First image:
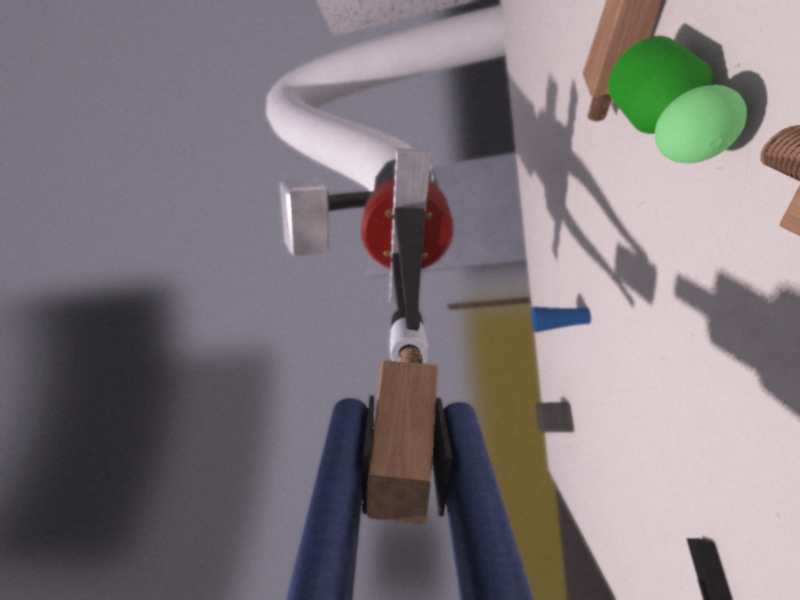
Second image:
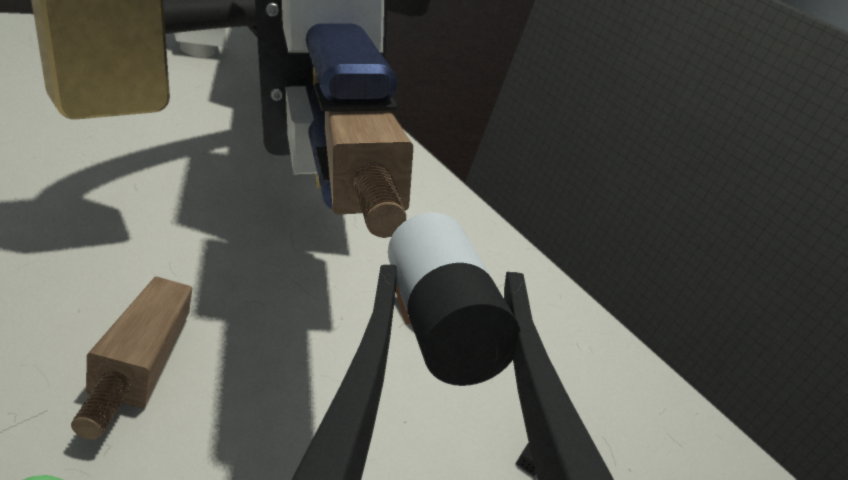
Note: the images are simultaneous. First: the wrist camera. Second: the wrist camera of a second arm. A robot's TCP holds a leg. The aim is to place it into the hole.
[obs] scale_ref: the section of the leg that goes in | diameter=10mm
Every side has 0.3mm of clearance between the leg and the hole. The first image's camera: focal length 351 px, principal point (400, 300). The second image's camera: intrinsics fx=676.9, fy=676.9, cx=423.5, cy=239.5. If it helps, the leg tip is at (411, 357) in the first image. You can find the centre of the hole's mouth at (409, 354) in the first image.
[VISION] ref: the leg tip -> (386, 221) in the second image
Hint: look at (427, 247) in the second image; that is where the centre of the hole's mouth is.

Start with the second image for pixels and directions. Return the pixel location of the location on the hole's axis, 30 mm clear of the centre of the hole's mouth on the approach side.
(400, 190)

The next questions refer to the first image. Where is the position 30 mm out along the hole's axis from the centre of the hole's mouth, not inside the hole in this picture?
(412, 395)

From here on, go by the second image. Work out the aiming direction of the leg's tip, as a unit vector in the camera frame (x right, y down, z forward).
[0.22, 0.55, -0.81]

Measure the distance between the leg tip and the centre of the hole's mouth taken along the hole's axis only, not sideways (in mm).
13.4 mm

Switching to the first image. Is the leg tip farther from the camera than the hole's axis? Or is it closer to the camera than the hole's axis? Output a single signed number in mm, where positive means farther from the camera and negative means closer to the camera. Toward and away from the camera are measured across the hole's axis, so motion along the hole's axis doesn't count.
-6.5

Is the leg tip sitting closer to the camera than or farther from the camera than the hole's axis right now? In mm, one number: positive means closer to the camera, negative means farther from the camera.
6.5

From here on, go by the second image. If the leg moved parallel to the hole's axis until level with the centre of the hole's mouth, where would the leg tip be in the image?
(397, 249)

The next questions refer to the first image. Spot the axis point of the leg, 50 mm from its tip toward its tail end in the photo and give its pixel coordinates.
(402, 447)

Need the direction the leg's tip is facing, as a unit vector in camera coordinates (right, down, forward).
[0.08, -0.37, 0.93]

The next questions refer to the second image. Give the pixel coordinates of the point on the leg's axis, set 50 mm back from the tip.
(356, 130)

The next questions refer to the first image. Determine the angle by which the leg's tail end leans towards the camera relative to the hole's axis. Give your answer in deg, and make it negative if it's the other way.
1

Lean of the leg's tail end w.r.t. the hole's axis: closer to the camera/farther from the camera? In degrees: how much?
Closer, 1 degree

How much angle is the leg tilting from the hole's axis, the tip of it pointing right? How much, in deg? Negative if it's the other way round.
5

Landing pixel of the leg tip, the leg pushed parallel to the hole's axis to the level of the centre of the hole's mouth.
(409, 341)

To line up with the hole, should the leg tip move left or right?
Left
